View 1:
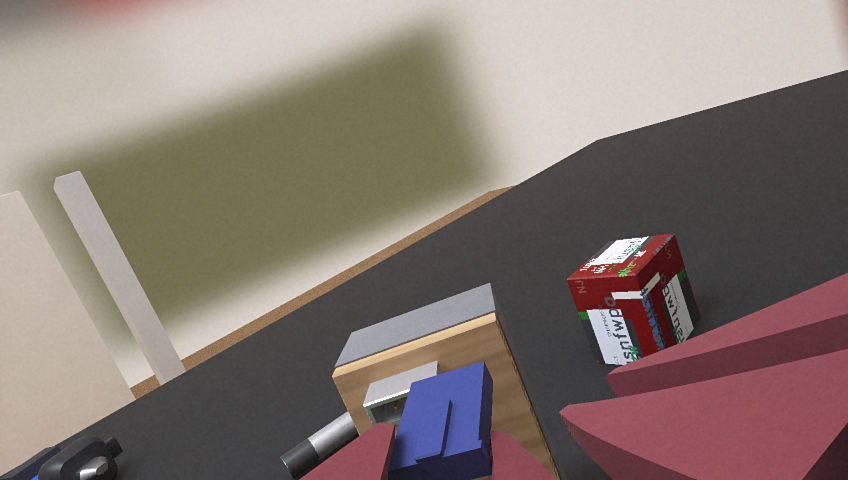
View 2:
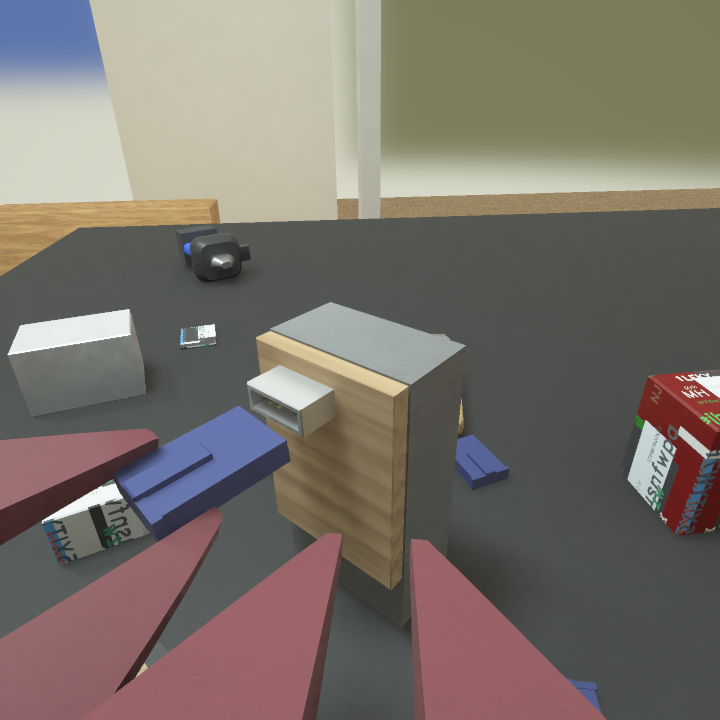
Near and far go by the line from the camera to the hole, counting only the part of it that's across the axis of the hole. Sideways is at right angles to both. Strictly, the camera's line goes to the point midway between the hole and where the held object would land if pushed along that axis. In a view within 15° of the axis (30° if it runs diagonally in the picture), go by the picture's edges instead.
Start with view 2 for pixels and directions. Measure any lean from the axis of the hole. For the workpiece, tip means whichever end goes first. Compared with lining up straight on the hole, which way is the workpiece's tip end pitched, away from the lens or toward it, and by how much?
Toward the lens, 8°
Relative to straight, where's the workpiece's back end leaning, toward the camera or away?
It's leaning away from the camera.
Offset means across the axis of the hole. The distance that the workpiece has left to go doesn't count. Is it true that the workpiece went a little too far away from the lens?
No
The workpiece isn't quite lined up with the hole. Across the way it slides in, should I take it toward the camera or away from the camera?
away
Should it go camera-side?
No.
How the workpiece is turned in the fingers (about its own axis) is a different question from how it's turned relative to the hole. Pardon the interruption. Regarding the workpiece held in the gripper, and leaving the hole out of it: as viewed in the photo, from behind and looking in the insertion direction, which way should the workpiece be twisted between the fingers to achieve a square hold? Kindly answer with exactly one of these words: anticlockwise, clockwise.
clockwise
